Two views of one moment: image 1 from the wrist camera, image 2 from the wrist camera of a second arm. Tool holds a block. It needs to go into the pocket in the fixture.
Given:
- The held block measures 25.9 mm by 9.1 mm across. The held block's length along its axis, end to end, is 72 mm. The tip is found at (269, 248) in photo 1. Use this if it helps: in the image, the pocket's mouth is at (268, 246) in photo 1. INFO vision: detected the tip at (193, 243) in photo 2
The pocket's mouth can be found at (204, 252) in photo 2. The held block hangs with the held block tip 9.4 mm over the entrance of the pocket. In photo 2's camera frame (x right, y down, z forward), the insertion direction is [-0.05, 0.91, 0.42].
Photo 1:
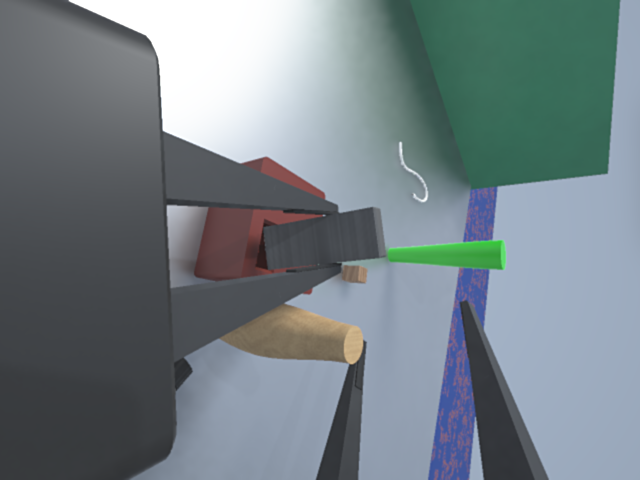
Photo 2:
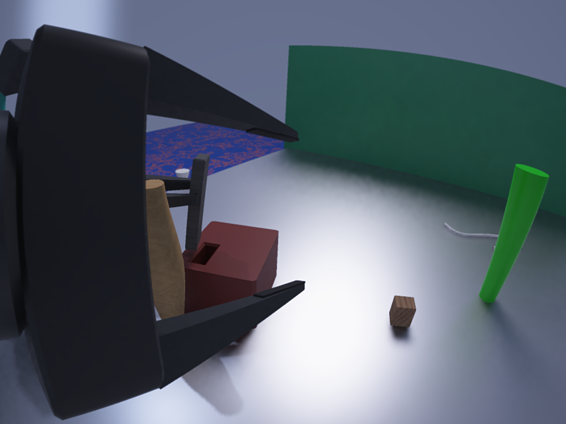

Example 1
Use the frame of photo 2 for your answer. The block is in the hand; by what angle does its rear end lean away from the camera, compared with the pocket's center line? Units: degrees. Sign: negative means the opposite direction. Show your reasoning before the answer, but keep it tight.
If it were straight, the block would be seen about 60° from end-on
It's seen about 64° from end-on
Its rear end leans 64 - 60 = 4° farther from the camera, so its tip points closer to the camera
=> 4

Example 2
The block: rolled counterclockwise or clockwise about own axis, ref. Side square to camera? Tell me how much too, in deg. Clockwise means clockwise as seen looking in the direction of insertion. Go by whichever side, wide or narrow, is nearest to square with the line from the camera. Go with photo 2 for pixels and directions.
clockwise, 7°

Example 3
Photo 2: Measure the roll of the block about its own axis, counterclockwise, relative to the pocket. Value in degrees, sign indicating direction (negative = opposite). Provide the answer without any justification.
17

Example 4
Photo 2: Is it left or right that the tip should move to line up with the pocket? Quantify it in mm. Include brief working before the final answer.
Tip at (193, 243), pocket at (204, 252)
Gap along the axis ≈ 9.4 mm
Pushed straight in, it lands at (194, 253)
Its miss has a component of 10.3 px left
Scale that way ≈ 1.19 px/mm
Offset = 10.3 / 1.19 = 8.7 mm
=> right, 8.7 mm

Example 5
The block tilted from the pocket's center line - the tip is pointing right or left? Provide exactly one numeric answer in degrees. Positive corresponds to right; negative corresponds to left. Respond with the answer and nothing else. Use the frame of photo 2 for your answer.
-9

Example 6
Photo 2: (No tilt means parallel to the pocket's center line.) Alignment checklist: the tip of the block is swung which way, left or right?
left
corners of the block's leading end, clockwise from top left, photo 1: (263, 229), (270, 229), (274, 267), (267, 268)
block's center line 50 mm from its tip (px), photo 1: (342, 237)
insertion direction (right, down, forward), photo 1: [-0.79, 0.03, 0.61]
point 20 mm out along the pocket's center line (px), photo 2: (202, 231)
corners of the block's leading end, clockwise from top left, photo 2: (191, 236), (199, 238), (195, 250), (186, 249)
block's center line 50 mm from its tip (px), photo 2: (198, 184)
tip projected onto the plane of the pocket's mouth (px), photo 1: (258, 248)

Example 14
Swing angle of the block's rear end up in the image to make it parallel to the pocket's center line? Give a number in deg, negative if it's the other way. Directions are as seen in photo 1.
-6
